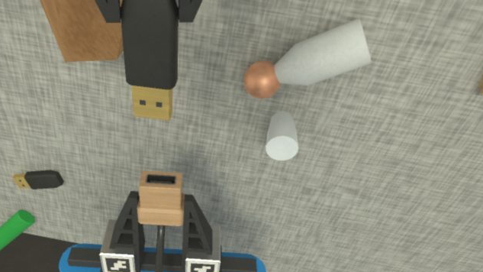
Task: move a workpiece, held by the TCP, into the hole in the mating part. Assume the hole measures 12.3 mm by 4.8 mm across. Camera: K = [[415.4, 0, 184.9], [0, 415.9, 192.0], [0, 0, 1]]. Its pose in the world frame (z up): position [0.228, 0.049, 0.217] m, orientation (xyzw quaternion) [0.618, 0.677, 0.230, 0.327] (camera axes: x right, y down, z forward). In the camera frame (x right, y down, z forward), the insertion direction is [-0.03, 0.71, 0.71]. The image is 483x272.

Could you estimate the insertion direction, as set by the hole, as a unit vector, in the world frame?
[1.00, 0.00, 0.03]

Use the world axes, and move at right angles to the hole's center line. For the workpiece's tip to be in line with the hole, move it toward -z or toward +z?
-z

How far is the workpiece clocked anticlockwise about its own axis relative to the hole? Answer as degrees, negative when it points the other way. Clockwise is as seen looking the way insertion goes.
-7

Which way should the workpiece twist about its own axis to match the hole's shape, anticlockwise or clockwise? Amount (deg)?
anticlockwise, 7 degrees

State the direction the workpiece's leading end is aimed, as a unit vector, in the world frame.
[1.00, 0.00, 0.03]

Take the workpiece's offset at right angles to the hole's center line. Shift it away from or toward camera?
Away

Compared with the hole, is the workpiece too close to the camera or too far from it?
Too close

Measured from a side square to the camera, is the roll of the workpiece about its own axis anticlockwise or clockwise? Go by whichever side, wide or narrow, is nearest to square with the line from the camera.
clockwise

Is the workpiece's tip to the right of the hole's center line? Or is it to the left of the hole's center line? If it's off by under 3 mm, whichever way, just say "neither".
neither

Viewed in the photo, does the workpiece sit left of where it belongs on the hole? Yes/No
Yes
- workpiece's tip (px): (153, 114)
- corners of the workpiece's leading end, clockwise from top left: (137, 108), (172, 113), (169, 121), (133, 116)
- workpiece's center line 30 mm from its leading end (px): (149, 23)
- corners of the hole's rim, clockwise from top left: (147, 174), (175, 176), (174, 184), (146, 182)
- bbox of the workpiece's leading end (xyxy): [133, 108, 172, 121]
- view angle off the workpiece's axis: 56 degrees
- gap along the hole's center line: 48.1 mm
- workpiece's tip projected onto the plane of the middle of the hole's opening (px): (156, 214)
